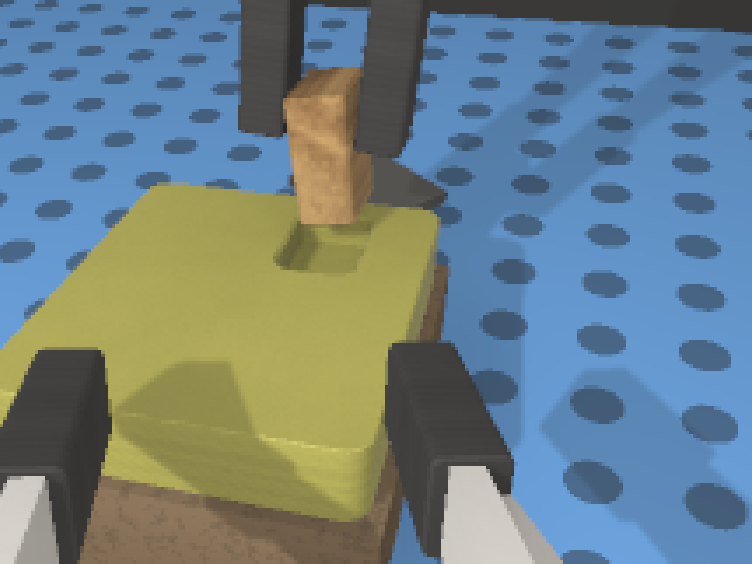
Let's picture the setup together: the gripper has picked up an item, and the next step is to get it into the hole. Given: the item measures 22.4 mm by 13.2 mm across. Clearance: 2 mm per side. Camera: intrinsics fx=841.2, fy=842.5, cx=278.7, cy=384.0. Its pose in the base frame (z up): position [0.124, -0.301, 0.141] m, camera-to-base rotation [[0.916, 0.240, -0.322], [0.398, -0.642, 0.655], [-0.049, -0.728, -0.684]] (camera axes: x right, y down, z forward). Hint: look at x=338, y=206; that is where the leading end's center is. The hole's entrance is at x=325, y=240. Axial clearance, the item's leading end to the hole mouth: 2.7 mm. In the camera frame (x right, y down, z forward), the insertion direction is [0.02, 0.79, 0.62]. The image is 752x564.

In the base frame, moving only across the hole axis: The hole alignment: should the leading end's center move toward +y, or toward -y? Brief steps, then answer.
Move to the right ≈ -2.7 mm, along [0.94, 0.35, -0.02]
Move away from the viewer ≈ -11.4 mm, along [-0.35, 0.93, -0.09]
y: -2.7 × 0.35 + -11.4 × 0.93 = -11.5 mm
Answer: -y
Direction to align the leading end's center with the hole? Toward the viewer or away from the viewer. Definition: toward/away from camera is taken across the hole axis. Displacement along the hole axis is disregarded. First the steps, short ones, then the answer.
Leading end at x=338, y=206, hole at x=325, y=240
Gap along the axis ≈ 2.7 mm
Pushed straight in, it lands at x=337, y=217
Its miss has a component of 23.8 px away from the viewer
Scale that way ≈ 2.09 px/mm
Offset = 23.8 / 2.09 = 11.4 mm
Answer: Toward
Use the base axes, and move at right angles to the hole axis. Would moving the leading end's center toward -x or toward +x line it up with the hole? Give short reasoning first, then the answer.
Move to the right ≈ -2.7 mm, along [0.94, 0.35, -0.02]
Move away from the viewer ≈ -11.4 mm, along [-0.35, 0.93, -0.09]
x: -2.7 × 0.94 + -11.4 × -0.35 = 1.5 mm
Answer: +x
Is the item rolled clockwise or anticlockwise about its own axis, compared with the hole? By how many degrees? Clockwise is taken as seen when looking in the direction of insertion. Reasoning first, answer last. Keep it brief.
Across its leading end, its midline runs from x=314, y=206 to x=362, y=205
Matched to the hole, that would run from x=314, y=206 to x=362, y=205
So it's rolled about 0°
Answer: 0 degrees
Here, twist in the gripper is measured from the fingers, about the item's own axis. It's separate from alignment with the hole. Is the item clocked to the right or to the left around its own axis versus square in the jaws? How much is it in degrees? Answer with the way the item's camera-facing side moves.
0 degrees
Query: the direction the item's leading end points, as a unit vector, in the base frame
[0.15, -0.09, -0.98]
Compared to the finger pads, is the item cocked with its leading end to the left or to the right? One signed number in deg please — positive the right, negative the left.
12
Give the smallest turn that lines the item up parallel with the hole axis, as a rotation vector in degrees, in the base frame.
[0, 8, -1]
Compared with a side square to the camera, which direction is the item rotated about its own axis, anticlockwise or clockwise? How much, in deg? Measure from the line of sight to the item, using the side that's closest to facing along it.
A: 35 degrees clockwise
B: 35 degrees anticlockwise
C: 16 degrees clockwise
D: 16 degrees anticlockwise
C
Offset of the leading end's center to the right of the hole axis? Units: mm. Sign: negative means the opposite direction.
2.7
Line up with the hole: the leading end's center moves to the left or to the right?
Left
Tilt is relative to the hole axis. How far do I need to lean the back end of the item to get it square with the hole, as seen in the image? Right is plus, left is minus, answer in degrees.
7°
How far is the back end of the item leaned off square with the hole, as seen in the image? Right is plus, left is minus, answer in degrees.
-7°
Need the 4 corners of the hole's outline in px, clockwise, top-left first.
x=303, y=210, x=375, y=218, x=351, y=275, x=271, y=265
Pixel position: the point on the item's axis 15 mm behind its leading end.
x=331, y=142
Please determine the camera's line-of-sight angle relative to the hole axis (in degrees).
61
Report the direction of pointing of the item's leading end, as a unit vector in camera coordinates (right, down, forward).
[0.14, 0.81, 0.57]
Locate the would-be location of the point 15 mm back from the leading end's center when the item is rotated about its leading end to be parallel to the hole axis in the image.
x=339, y=143
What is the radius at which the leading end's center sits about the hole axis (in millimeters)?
11.7
